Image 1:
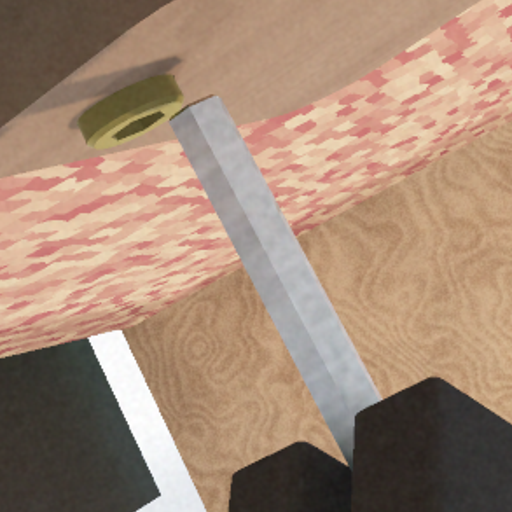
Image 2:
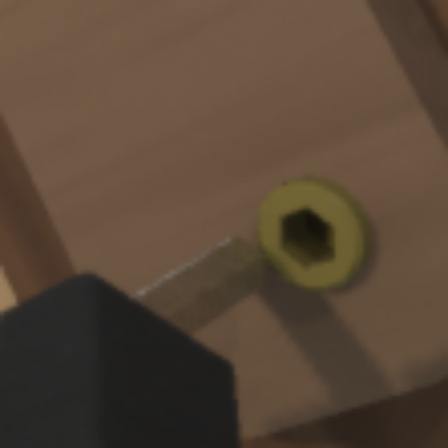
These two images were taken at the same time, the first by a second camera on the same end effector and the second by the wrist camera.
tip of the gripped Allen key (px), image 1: (193, 106)
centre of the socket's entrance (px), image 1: (138, 125)
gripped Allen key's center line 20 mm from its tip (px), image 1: (324, 355)
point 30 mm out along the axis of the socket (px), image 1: (324, 500)
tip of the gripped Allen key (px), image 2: (241, 264)
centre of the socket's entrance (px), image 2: (306, 238)
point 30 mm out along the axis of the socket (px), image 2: (121, 376)
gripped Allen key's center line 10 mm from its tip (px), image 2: (183, 302)
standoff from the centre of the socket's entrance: 1 mm
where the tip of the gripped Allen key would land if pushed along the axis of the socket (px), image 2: (247, 260)
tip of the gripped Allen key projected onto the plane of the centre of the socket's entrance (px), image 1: (186, 92)

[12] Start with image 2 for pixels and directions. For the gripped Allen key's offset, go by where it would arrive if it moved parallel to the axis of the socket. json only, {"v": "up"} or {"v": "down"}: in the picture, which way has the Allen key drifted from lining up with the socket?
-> {"v": "down"}
